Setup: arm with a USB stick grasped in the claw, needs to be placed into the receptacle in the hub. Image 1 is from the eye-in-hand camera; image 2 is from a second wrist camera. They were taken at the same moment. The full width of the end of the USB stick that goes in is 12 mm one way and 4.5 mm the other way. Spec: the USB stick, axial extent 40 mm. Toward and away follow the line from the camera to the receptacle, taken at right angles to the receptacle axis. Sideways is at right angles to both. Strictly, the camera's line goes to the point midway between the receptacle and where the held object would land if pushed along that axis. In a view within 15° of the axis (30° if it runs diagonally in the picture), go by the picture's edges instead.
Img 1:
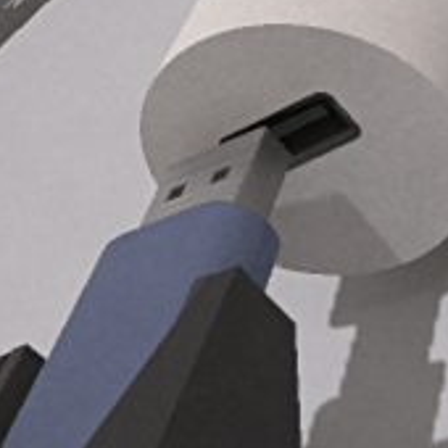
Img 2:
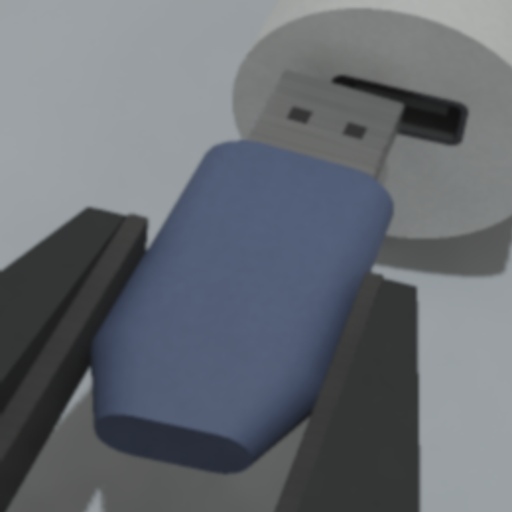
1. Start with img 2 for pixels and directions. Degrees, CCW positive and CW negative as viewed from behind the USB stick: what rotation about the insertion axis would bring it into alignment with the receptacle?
3°
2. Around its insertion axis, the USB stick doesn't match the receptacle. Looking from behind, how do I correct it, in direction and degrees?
Counter-clockwise by 3°
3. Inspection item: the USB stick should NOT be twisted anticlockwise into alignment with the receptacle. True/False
False
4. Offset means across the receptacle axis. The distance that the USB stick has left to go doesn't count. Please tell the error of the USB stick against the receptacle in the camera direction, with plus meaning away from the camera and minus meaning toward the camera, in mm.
-1 mm
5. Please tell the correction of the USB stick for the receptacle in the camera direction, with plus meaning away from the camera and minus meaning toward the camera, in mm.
+1 mm
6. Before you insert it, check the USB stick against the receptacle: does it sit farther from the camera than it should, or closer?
Closer
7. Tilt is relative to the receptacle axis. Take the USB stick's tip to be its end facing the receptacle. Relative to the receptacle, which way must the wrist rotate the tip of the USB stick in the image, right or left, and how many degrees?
Left, 2 degrees
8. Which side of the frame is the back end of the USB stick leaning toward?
Left
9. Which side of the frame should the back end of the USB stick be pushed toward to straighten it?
Right
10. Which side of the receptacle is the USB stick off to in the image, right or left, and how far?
Left, 5 mm
